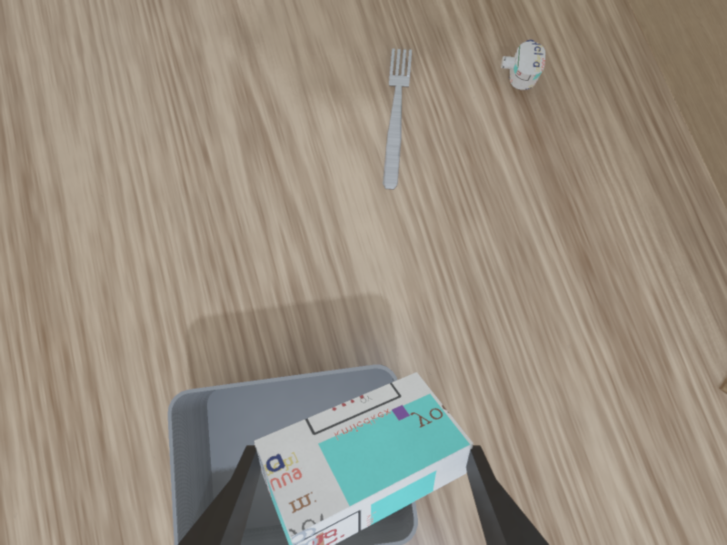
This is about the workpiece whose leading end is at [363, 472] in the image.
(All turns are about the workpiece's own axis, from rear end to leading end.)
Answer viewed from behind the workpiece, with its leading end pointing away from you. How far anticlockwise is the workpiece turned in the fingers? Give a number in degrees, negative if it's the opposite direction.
28

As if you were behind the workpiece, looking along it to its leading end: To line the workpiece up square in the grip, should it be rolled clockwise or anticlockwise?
clockwise

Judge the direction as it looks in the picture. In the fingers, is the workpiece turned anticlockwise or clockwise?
anticlockwise
